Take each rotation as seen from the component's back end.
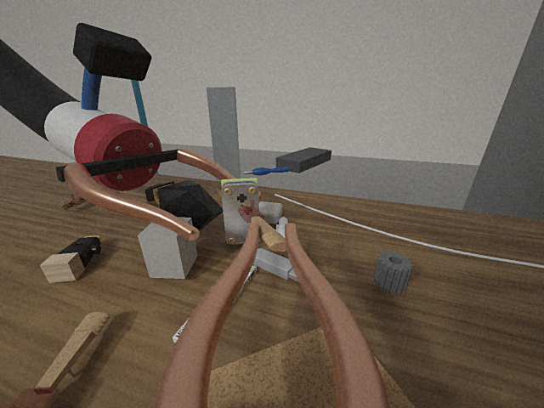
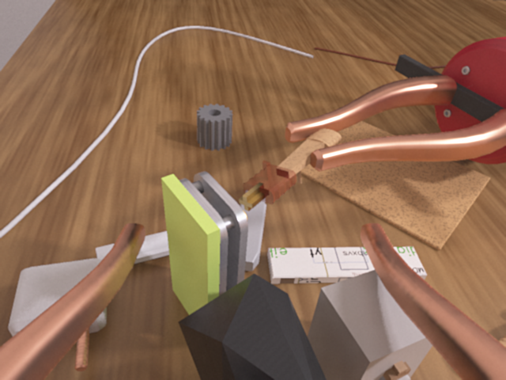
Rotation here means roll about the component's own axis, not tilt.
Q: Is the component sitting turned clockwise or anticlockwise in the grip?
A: Clockwise
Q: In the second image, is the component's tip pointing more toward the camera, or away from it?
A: Toward
